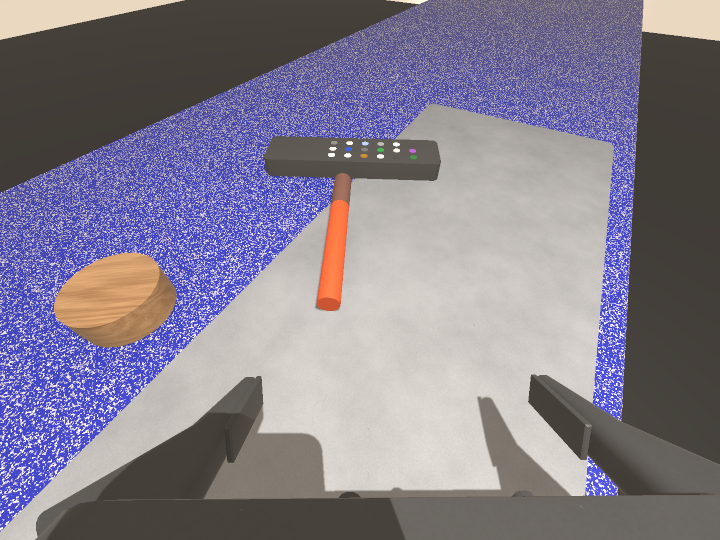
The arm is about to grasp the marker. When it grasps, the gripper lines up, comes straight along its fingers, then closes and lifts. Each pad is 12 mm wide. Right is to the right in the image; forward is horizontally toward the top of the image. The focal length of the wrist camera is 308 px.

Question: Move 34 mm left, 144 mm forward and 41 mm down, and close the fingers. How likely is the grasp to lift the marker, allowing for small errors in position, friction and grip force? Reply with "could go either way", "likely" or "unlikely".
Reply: likely

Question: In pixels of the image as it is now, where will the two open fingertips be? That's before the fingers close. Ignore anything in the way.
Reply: (268, 225) and (402, 224)

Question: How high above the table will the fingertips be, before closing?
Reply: 11 mm
